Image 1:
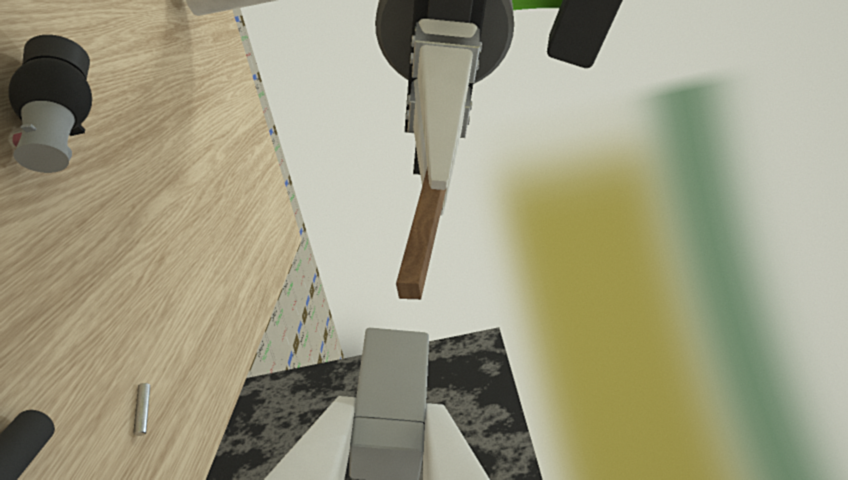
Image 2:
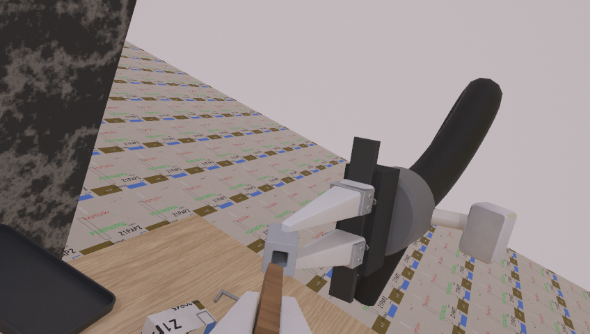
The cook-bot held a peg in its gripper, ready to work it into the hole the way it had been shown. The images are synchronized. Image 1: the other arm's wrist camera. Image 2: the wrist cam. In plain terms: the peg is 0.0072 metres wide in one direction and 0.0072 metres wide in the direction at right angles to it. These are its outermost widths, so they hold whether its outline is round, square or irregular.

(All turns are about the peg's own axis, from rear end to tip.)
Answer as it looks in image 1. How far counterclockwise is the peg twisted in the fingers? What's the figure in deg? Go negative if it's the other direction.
+12
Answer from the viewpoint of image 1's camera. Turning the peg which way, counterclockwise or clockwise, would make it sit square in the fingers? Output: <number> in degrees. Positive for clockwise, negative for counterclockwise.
+12
